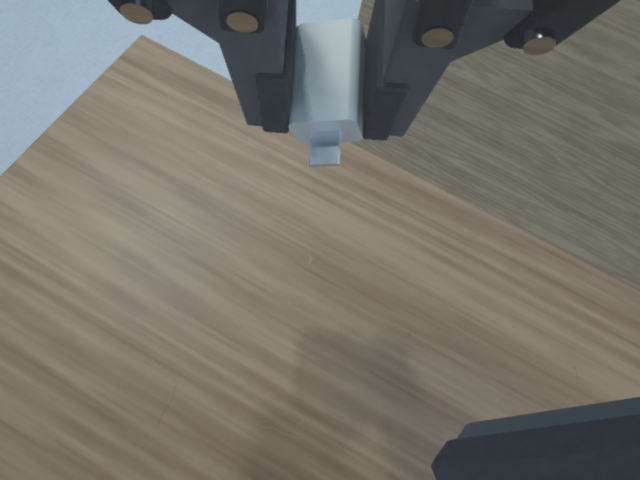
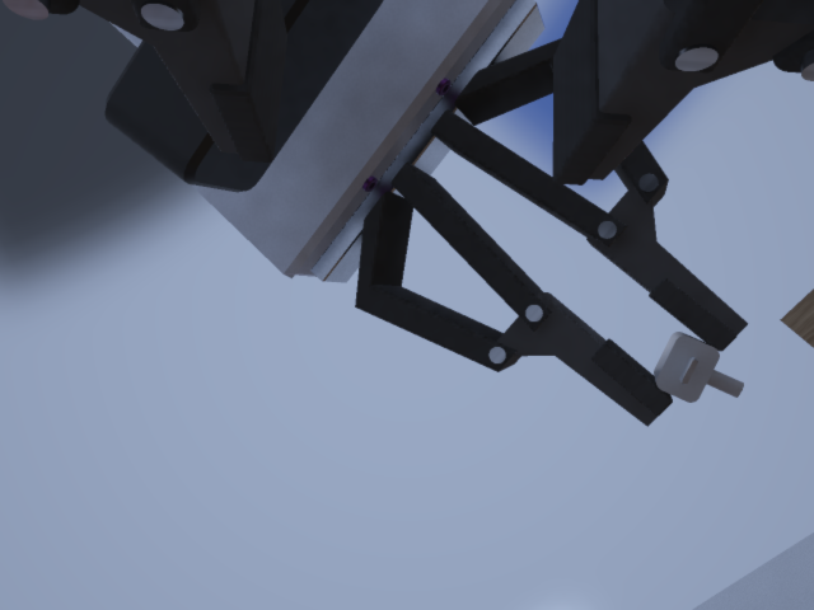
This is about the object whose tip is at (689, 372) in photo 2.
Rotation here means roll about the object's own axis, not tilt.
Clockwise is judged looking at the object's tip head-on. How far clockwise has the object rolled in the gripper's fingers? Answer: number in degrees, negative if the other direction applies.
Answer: -16

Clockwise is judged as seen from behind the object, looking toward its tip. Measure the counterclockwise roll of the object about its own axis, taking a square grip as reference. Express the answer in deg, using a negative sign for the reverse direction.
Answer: -16

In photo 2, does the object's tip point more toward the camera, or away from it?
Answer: toward
